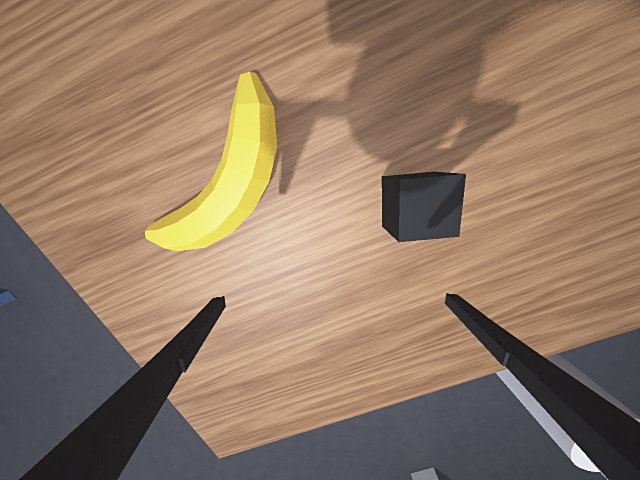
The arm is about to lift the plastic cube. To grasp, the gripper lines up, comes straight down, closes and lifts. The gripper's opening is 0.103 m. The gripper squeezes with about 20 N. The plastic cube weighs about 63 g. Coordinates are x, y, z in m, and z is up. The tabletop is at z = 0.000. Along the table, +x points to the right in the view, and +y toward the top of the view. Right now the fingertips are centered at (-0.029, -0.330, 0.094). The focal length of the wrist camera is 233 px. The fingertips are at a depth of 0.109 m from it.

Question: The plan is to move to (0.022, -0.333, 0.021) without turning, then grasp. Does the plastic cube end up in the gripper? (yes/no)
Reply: no

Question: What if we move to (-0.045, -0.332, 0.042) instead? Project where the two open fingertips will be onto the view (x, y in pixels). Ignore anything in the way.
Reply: (229, 259) and (380, 257)

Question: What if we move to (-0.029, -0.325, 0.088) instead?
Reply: (228, 284) and (439, 281)
